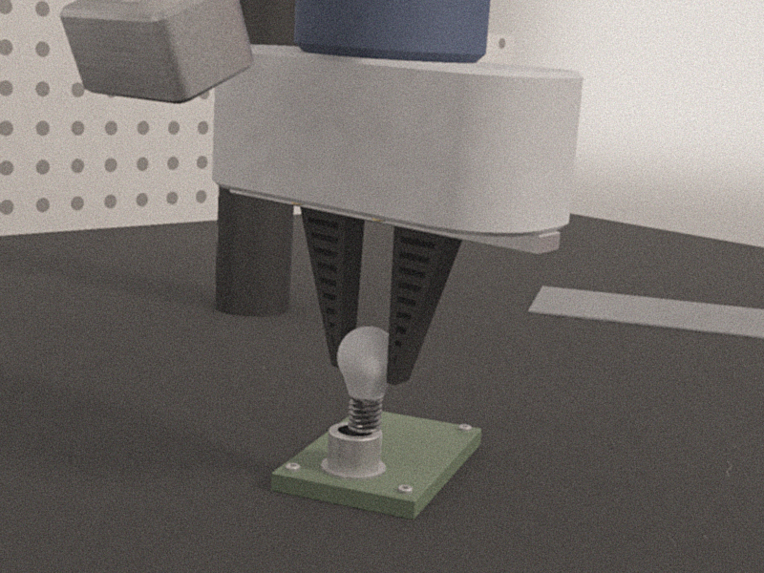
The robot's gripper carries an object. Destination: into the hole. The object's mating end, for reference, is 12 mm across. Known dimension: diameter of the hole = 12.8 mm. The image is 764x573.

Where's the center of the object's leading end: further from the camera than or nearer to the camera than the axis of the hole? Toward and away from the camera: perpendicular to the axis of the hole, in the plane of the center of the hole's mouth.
Nearer
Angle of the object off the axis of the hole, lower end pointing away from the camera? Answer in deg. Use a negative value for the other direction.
-2
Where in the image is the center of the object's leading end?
(364, 428)
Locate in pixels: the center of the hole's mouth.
(355, 430)
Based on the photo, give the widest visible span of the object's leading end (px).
33
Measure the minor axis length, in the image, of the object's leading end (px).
10
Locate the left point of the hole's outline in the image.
(337, 429)
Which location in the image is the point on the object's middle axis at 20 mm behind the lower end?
(367, 372)
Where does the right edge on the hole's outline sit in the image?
(373, 431)
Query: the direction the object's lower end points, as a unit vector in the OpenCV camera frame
[-0.06, 0.98, 0.17]
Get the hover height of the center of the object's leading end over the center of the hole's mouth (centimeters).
0.23
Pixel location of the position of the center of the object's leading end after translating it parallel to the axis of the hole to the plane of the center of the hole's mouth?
(364, 434)
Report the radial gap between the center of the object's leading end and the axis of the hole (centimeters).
0.48
